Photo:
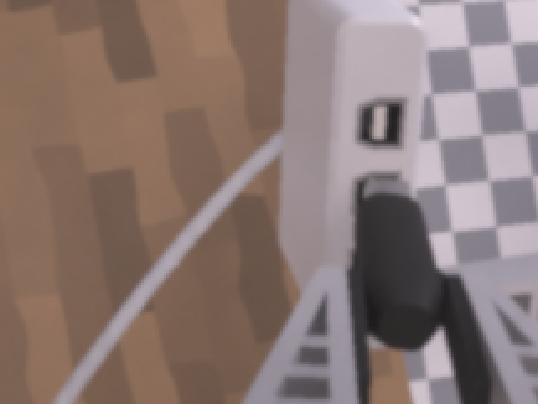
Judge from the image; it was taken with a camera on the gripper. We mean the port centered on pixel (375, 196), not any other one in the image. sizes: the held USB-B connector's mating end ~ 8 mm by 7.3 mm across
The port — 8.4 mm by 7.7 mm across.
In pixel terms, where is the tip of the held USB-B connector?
x=384, y=199
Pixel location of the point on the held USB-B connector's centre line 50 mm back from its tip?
x=404, y=321
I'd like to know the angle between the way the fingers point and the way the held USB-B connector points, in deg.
0.0 degrees
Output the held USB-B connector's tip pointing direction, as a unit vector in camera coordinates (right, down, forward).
[0.00, -0.34, 0.94]
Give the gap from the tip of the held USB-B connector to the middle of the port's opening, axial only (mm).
15.8 mm
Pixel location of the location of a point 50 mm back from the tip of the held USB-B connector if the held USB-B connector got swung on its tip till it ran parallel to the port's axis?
x=475, y=325
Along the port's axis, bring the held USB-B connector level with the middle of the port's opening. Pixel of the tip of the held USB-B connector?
x=363, y=170
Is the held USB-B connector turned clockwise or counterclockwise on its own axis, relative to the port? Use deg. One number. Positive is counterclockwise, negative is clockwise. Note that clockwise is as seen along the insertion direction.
-4.6
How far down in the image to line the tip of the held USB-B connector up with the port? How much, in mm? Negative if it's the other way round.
5.3
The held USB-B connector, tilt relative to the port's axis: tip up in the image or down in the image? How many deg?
Down, 1.1 degrees
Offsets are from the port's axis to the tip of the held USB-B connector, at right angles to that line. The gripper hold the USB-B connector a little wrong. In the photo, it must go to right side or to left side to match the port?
Right side
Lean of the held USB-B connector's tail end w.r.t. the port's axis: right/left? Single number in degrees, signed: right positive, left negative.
-11.1
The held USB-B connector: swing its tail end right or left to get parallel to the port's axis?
Right
